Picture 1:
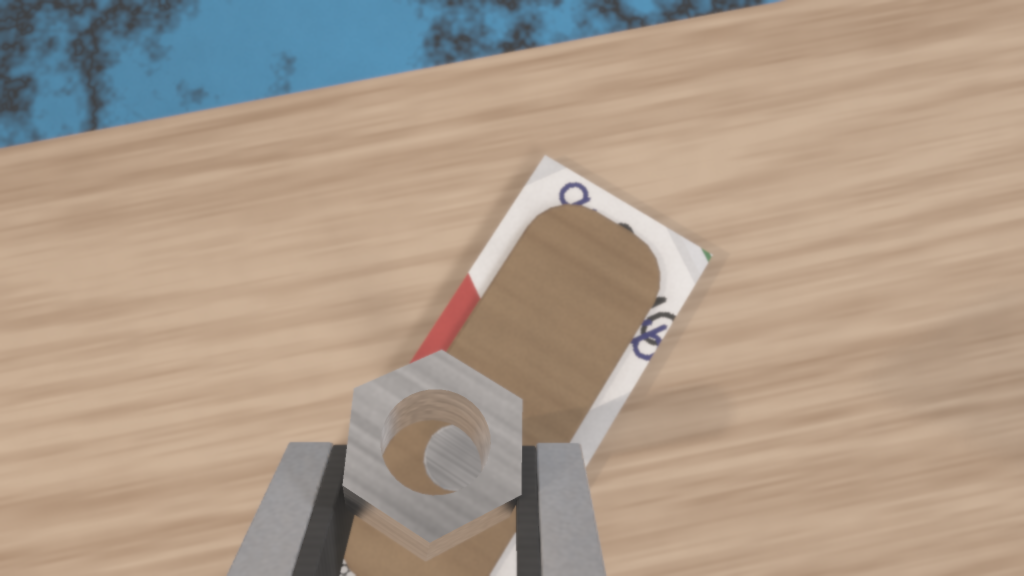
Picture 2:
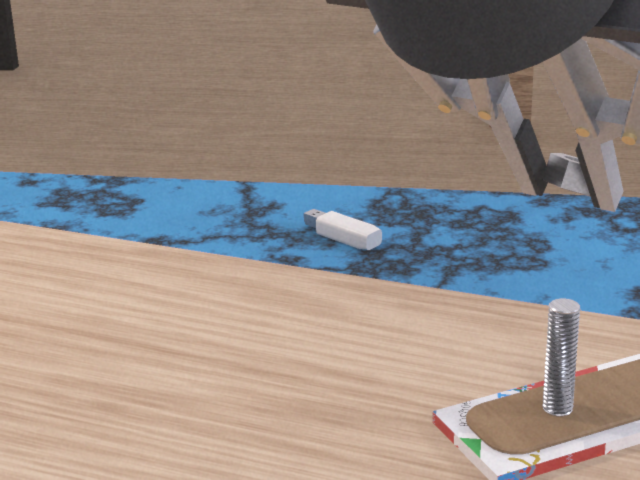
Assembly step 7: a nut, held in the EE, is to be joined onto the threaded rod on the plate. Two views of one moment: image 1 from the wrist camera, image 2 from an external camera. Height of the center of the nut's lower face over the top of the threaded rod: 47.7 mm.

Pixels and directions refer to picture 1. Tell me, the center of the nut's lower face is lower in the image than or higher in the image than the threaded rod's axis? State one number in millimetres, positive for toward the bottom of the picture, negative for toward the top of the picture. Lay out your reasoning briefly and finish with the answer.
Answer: Leading end at (431, 467), threaded rod at (456, 457)
Gap along the axis ≈ 47.7 mm
Pushed straight on, it lands at (456, 461)
Its miss has a component of 3.9 px toward the bottom of the picture
Scale that way ≈ 5.75 px/mm
Offset = 3.9 / 5.75 = 0.7 mm
So: +0.7
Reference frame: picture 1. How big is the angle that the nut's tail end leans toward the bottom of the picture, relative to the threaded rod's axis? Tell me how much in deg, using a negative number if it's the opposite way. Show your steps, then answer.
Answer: Leading end at (431, 467)
10 mm back along its center line: (435, 441)
If it were straight, that would be at (422, 470)
The difference has a component of 28.8 px toward the top of the picture
At about 9.24 px/mm, that's 28.8 / 9.24 = 3.1 mm
Its tail end leans asin(3.1 / 10) = 18° that way, so its leading end points toward the bottom of the picture
So: -18
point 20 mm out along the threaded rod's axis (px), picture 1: (448, 459)
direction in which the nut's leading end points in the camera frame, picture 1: [-0.13, 0.48, 0.87]
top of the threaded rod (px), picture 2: (564, 305)
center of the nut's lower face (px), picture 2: (571, 188)
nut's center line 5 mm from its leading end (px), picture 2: (576, 174)
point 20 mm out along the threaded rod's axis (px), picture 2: (567, 257)
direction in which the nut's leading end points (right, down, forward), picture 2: [-0.26, 0.94, 0.22]
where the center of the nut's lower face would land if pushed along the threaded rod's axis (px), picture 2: (564, 305)
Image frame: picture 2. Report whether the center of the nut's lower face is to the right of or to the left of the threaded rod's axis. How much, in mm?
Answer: 0.2 mm left
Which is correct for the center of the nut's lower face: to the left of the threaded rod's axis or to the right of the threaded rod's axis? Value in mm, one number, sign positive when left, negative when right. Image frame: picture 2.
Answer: +0.2
